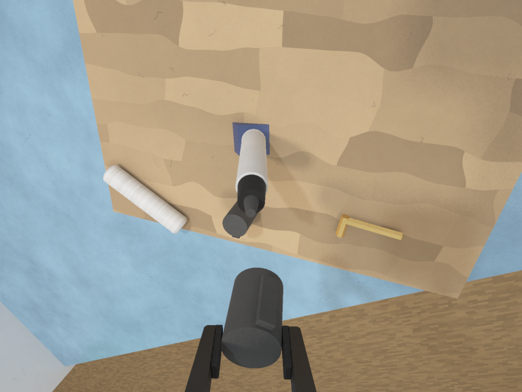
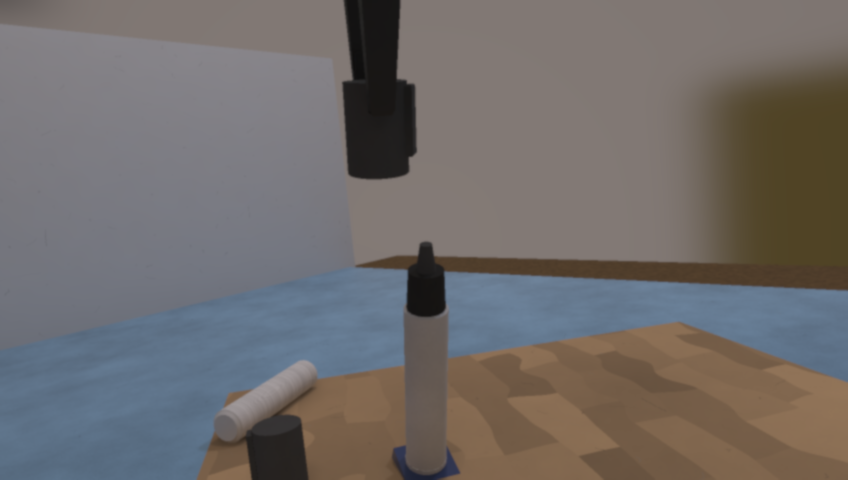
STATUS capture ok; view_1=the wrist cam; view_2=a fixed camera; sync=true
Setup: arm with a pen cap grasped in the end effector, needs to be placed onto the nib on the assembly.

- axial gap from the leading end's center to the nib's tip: 29.6 mm
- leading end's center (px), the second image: (378, 172)
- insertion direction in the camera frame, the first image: [0.00, -0.48, 0.88]
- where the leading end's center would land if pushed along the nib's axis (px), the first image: (258, 243)
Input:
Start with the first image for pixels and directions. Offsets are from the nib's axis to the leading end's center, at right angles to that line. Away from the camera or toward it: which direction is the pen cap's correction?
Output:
Toward the camera.
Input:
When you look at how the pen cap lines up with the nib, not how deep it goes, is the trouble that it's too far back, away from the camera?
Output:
Yes
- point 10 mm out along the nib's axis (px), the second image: (426, 218)
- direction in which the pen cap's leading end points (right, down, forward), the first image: [0.09, -0.47, 0.88]
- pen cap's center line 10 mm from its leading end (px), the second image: (377, 142)
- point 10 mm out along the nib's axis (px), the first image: (250, 224)
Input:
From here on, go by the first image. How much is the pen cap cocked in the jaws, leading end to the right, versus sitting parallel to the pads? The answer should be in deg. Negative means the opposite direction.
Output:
5
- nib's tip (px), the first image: (250, 213)
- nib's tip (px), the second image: (426, 244)
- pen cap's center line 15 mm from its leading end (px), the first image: (255, 314)
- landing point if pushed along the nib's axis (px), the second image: (381, 253)
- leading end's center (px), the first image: (258, 286)
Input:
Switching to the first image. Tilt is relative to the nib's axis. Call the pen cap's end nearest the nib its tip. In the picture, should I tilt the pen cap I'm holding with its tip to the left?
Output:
Yes
